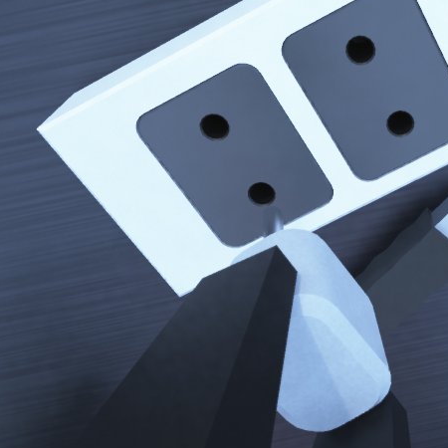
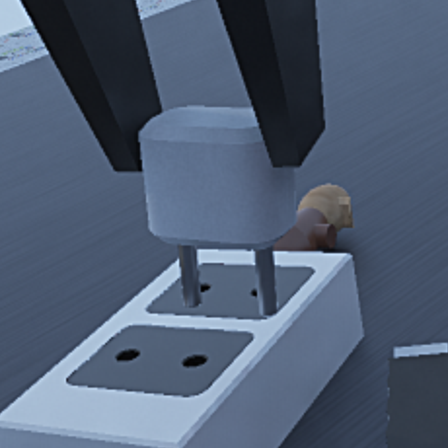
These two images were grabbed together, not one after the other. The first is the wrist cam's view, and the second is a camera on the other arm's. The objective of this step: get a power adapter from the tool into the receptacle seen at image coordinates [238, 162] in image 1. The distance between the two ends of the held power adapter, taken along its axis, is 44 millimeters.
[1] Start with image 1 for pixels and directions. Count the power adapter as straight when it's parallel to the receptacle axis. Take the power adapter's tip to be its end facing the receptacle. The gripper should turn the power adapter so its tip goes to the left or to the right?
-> So the tip goes to the right.

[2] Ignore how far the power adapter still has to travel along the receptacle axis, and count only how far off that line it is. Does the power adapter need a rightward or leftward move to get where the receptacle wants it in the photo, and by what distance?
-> Leftward, 16 mm

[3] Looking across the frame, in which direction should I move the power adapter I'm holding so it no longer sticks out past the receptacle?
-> To the left.

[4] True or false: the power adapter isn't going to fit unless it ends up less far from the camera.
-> True

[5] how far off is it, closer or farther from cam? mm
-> farther, 12 mm

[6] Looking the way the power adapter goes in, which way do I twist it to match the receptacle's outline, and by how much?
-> Clockwise, 2.6°

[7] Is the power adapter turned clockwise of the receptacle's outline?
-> No.
